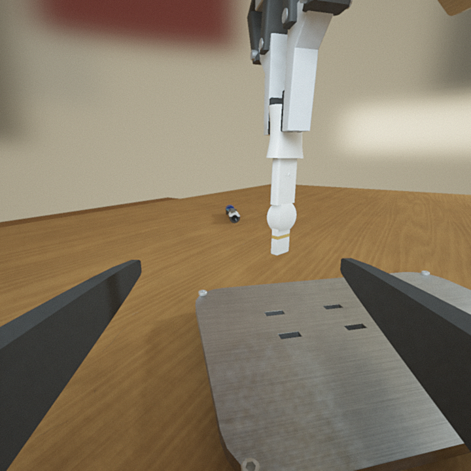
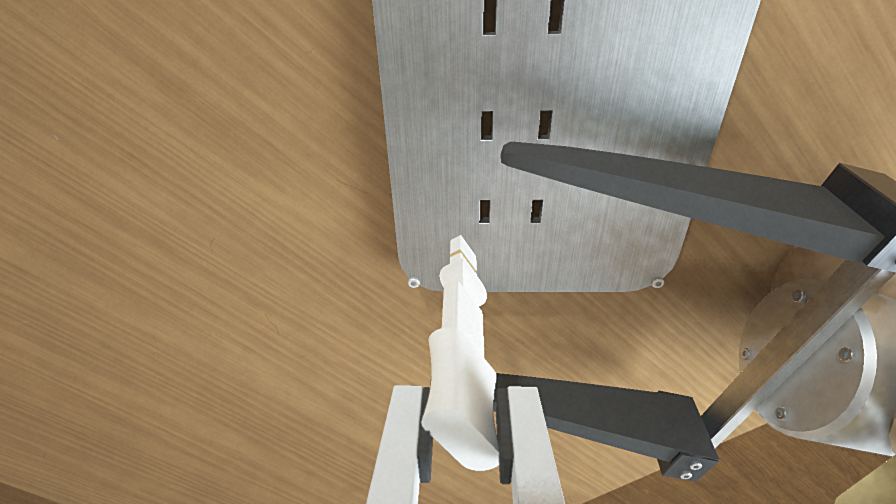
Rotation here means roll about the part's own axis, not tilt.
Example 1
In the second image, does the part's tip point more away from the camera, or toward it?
Away
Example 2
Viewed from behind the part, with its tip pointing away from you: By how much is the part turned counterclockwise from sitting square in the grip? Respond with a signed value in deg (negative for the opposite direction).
30.7
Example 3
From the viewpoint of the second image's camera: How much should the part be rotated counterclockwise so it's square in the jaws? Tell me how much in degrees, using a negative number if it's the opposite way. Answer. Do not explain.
-30.7
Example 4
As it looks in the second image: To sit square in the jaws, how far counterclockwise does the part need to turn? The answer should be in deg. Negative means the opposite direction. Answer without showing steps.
-30.7
